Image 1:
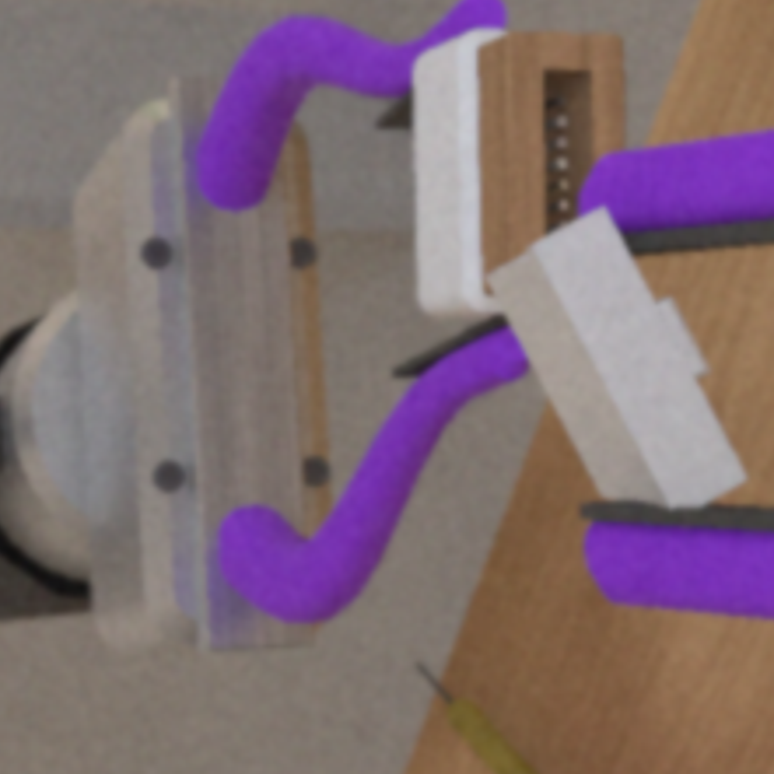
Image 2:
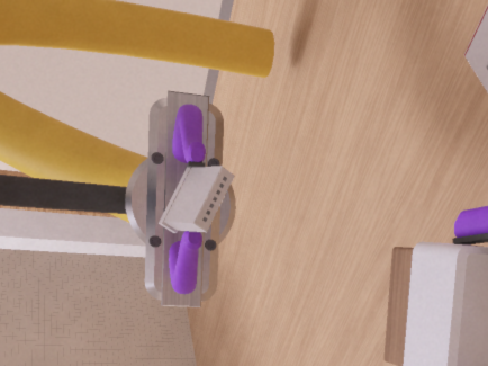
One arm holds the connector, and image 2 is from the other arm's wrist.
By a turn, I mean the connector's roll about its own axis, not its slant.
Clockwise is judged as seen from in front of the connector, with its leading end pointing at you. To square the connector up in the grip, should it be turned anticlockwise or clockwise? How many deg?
Anticlockwise, 27°
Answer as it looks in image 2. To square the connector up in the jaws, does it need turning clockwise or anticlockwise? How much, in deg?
Anticlockwise, 27°
